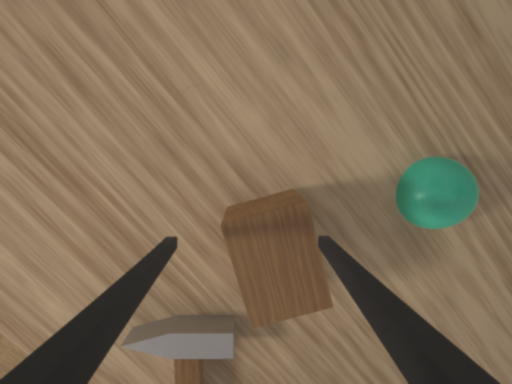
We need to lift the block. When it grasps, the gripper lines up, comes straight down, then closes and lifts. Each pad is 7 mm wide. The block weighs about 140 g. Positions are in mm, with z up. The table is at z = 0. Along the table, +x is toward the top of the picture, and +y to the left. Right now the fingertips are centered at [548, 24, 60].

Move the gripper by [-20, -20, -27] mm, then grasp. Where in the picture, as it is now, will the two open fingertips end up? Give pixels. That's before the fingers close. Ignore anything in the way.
[216, 255] and [333, 254]

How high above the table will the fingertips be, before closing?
33 mm

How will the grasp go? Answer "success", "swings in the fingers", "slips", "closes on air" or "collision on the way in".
success

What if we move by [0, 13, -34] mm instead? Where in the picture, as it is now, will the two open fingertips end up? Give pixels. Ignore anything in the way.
[172, 225] and [288, 224]

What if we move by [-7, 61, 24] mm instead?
[45, 272] and [213, 270]

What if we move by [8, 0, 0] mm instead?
[176, 228] and [318, 227]
